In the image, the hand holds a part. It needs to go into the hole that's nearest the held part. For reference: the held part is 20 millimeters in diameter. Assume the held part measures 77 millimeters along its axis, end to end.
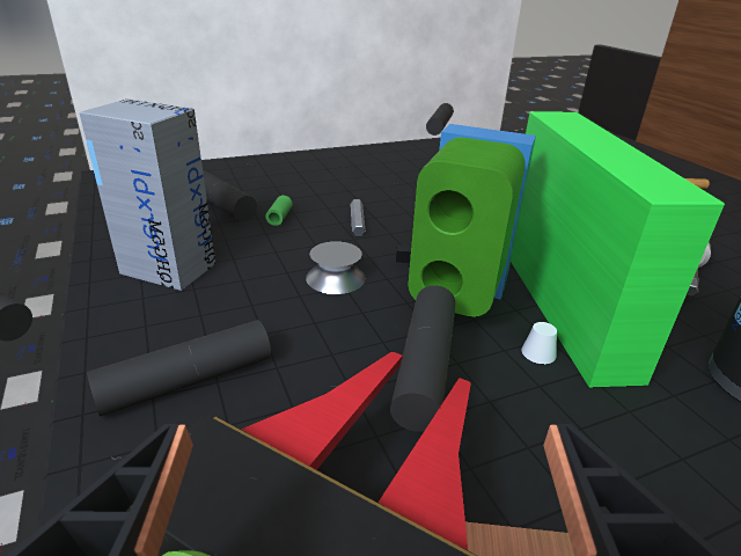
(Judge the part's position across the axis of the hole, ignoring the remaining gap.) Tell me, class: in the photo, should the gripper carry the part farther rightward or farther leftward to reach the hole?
It should carry it farther leftward.

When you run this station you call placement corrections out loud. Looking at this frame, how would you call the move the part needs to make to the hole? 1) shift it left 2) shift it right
1

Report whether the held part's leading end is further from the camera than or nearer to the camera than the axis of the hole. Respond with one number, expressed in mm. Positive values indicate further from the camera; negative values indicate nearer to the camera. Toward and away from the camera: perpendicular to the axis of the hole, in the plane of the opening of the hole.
3.8

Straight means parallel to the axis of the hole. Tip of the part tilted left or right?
Left

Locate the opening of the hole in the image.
(441, 280)

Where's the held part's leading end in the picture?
(435, 302)

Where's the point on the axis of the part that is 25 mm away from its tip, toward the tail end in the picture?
(430, 331)

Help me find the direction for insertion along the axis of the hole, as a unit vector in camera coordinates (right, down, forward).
[0.37, -0.48, 0.80]

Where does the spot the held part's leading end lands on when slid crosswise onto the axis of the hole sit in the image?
(434, 294)

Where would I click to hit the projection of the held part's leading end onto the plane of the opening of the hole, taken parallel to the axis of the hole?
(443, 288)
